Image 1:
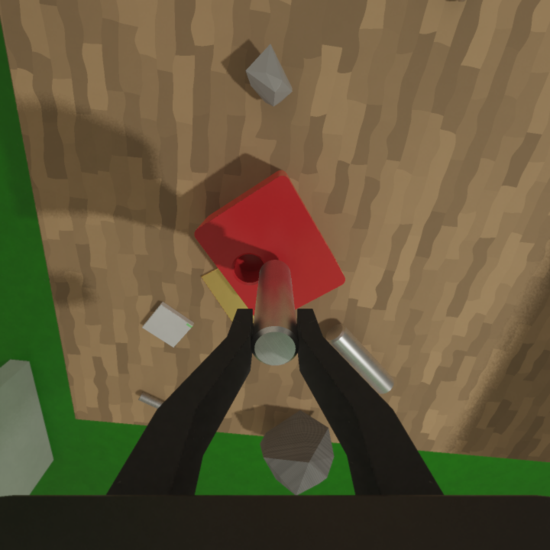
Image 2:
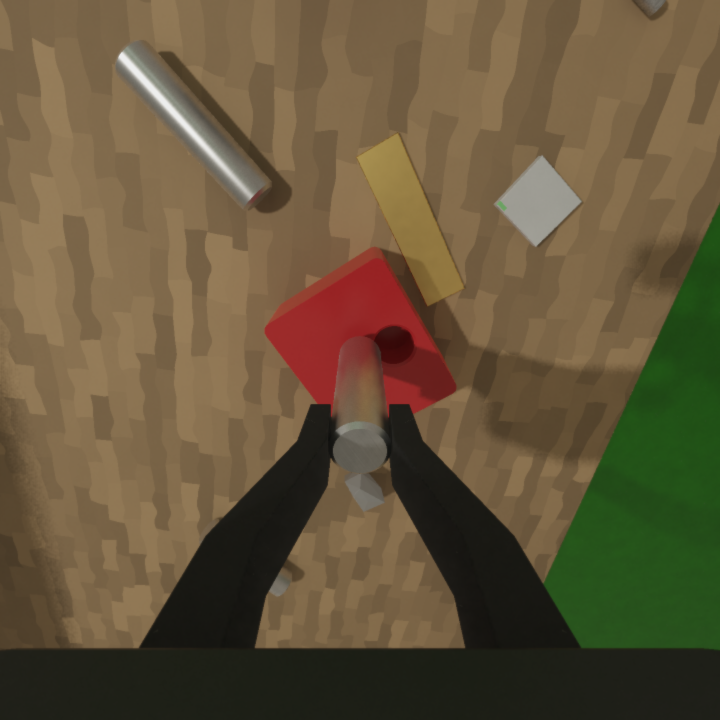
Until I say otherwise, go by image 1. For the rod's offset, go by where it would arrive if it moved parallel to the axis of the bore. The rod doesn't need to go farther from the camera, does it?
Yes, it does.
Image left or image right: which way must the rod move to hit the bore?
Image left
